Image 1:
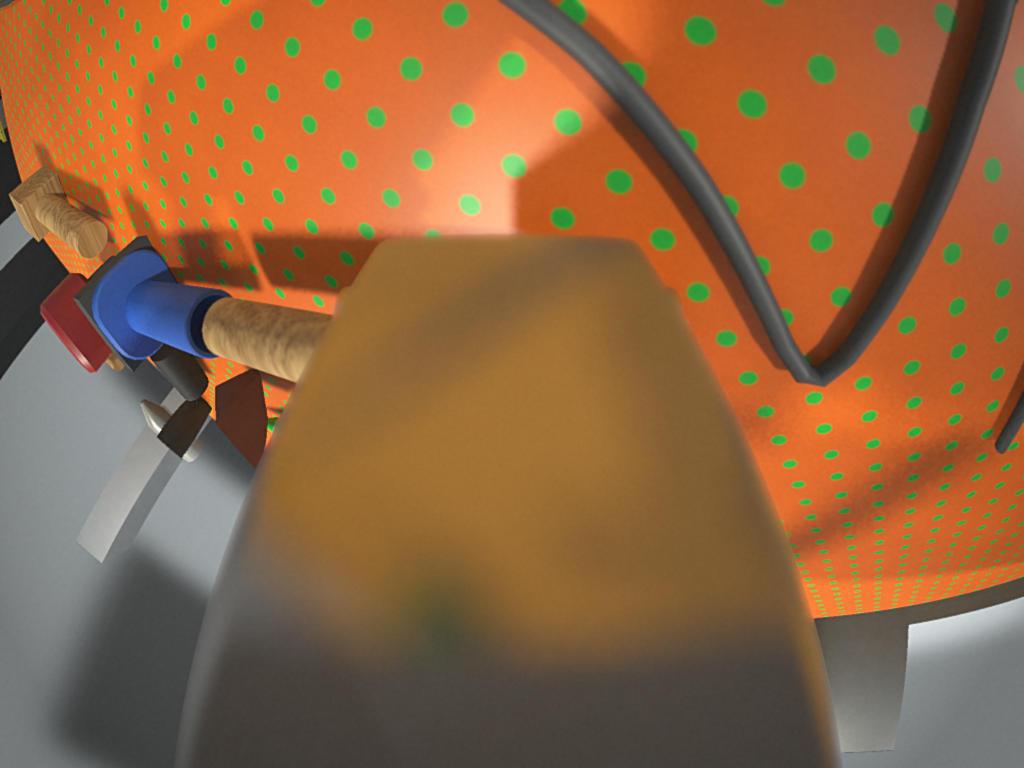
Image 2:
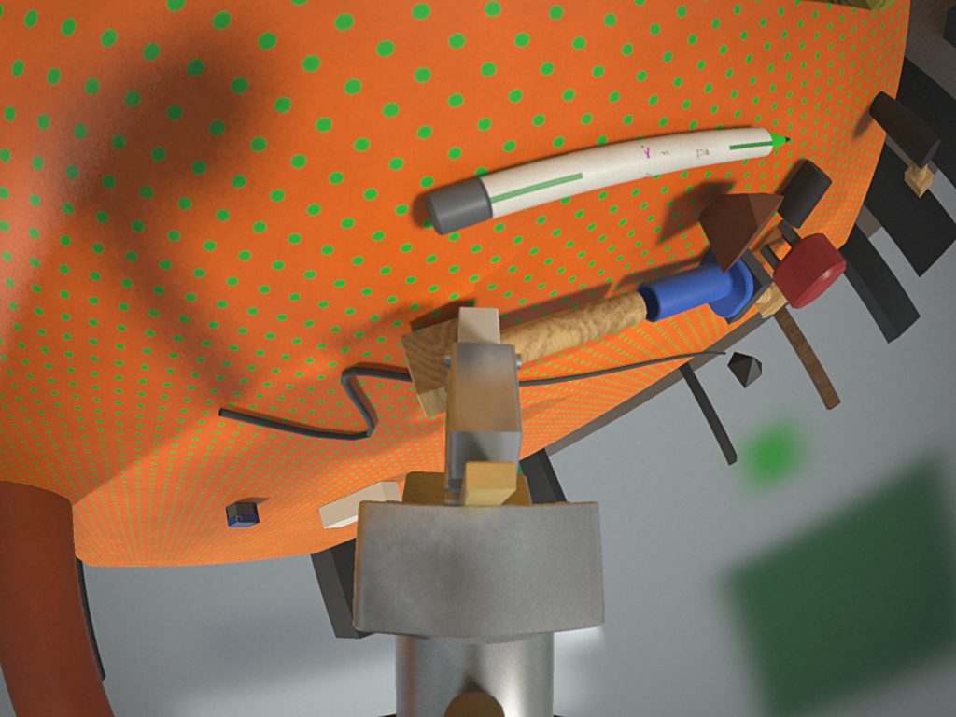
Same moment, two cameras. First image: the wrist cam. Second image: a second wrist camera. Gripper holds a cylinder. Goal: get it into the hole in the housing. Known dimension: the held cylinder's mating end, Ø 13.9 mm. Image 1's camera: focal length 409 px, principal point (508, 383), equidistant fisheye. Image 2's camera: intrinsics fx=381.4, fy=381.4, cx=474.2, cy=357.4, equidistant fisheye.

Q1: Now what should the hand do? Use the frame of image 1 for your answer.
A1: It's lined up and straight, so guide it straight in.
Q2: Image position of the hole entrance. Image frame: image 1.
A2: (214, 324)
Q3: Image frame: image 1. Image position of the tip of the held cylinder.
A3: (226, 326)
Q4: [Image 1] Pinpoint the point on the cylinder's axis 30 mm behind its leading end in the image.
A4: (309, 347)
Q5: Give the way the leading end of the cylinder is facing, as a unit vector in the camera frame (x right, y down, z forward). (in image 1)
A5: [-0.94, -0.22, 0.27]
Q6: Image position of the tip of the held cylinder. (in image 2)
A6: (635, 306)
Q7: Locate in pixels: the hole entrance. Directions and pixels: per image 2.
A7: (647, 302)
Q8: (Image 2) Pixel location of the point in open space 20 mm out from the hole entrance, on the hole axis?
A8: (608, 315)
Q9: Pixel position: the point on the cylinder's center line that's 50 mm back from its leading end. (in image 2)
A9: (526, 342)
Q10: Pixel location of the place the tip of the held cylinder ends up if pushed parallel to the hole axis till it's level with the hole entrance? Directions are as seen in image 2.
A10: (647, 302)
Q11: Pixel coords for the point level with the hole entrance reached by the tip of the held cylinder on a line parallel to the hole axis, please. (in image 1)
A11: (214, 323)
